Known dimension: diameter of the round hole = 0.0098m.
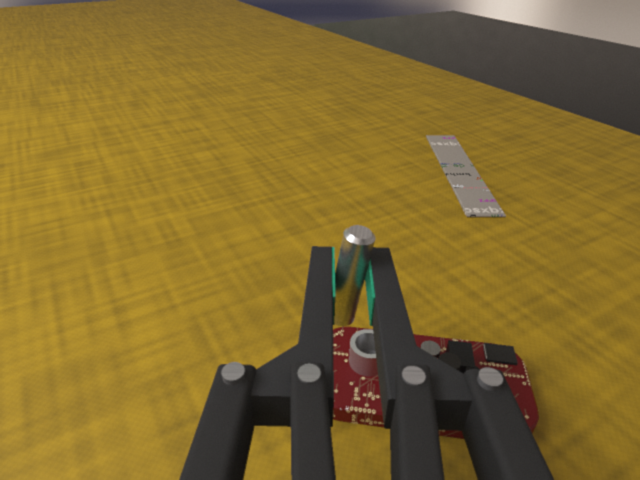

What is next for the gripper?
Tilt the held cylinder's back end 7.7° left, pivoting on its lower end. Shift the held cylinder 10.0 mm right and 9.2 mm away from the camera. Then slide it straight in.
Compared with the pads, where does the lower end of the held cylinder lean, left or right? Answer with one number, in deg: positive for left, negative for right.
7.6
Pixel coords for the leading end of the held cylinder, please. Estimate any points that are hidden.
(339, 318)
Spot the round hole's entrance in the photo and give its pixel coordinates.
(369, 343)
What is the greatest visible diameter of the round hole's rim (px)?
29
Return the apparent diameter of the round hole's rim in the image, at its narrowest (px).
21
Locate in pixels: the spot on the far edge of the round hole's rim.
(369, 332)
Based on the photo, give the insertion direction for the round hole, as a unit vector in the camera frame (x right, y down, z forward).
[0.00, 0.82, 0.57]
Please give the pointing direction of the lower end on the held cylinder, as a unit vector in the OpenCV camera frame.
[-0.14, 0.81, 0.57]
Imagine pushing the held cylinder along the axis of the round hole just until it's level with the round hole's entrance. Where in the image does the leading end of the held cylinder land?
(337, 361)
